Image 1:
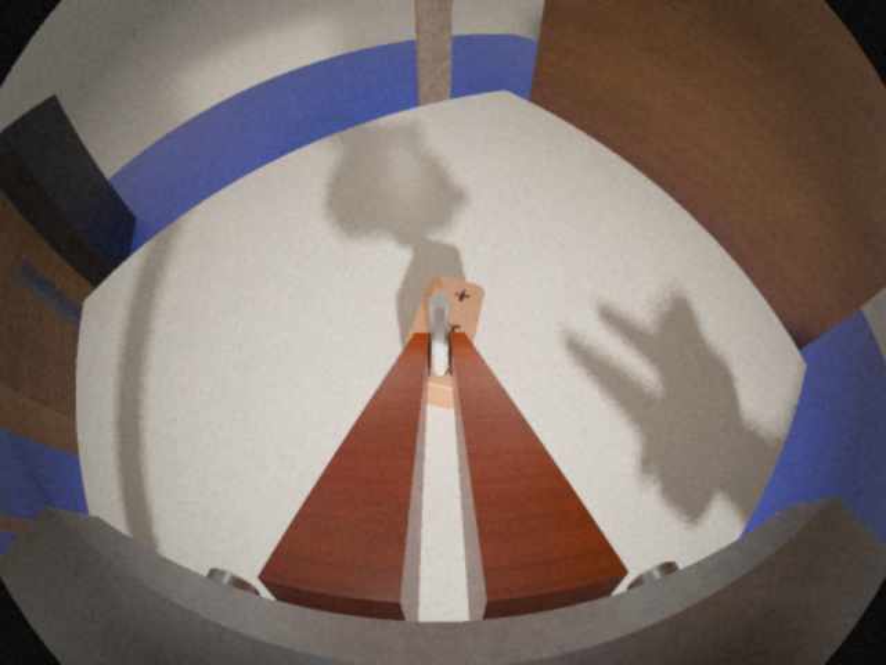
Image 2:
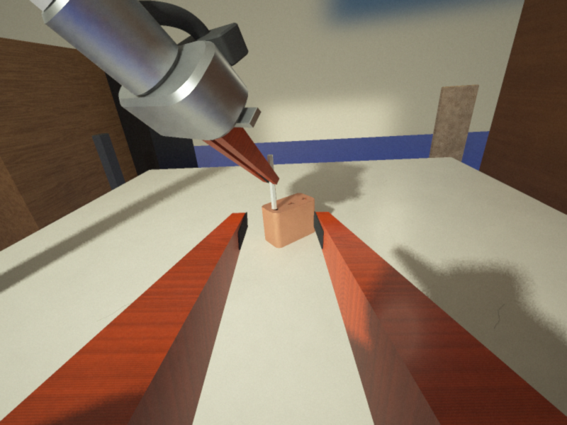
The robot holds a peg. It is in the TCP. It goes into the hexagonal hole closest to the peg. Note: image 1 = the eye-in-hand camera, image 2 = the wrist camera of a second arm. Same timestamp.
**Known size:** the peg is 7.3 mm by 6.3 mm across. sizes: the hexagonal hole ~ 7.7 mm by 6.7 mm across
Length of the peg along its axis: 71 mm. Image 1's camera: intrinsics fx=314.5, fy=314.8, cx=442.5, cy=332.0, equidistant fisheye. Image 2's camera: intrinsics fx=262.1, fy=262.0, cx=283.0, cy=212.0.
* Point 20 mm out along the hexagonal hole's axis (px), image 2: x=274, y=195
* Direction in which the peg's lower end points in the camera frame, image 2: [0.06, 0.90, 0.43]
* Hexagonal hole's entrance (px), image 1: x=441, y=369
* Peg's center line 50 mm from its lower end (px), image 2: x=271, y=171
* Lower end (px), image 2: x=274, y=208
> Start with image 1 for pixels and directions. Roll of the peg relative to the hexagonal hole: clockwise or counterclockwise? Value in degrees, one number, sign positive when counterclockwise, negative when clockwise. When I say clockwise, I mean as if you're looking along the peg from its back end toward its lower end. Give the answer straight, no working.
+16
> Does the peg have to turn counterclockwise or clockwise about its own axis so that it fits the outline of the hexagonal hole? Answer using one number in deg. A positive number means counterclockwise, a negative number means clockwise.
-16
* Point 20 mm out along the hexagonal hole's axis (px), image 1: x=441, y=355
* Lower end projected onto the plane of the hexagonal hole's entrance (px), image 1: x=439, y=370
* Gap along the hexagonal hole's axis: 2 mm
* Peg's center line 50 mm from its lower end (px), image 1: x=439, y=328
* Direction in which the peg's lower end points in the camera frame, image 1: [0.00, 0.45, 0.90]
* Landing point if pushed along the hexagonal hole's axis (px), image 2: x=274, y=209
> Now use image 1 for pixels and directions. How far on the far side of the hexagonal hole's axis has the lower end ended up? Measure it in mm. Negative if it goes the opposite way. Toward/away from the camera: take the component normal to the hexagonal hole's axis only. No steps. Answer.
-1
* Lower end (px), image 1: x=439, y=369
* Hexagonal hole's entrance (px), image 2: x=275, y=209
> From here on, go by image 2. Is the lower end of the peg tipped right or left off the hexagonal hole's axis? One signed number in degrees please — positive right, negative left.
0
